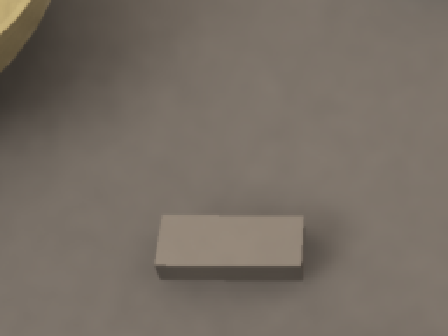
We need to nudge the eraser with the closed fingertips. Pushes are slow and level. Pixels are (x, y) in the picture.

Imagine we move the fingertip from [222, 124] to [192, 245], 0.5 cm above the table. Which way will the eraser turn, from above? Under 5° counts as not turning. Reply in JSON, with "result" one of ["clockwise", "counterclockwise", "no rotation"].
{"result": "counterclockwise"}
